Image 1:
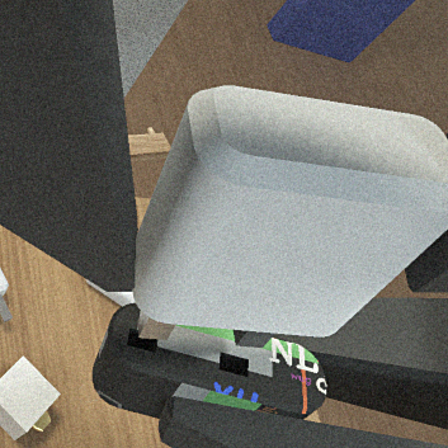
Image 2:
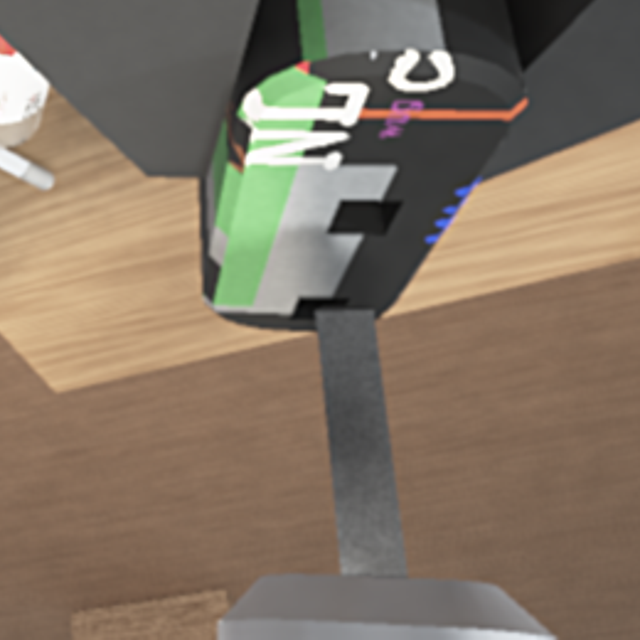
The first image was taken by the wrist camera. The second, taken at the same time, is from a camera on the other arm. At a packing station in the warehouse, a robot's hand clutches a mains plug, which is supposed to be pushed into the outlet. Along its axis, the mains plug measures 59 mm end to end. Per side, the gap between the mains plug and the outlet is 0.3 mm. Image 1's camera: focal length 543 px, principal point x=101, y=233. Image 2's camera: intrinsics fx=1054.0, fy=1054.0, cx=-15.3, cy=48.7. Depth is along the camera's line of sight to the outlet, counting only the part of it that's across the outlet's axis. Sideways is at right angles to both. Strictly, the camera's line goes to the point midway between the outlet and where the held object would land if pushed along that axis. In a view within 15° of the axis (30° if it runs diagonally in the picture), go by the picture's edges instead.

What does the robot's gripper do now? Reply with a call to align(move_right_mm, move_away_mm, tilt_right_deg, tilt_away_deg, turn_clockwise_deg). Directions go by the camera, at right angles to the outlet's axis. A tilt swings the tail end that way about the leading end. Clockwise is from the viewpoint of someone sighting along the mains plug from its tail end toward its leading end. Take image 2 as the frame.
align(0.0, 0.1, 0, 0, 12)
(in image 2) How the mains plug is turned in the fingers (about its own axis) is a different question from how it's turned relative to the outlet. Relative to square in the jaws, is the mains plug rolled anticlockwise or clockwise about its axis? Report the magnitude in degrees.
4.8° anticlockwise
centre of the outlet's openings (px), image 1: x=188, y=352
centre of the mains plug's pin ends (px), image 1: x=199, y=335
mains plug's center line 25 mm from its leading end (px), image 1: x=243, y=272
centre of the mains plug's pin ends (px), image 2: x=348, y=361
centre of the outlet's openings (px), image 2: x=338, y=268
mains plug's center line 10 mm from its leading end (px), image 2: x=363, y=489
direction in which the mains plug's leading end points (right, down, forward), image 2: [0.07, -0.84, 0.53]
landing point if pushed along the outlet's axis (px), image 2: x=339, y=267
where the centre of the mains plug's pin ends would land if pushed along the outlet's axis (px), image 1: x=188, y=352
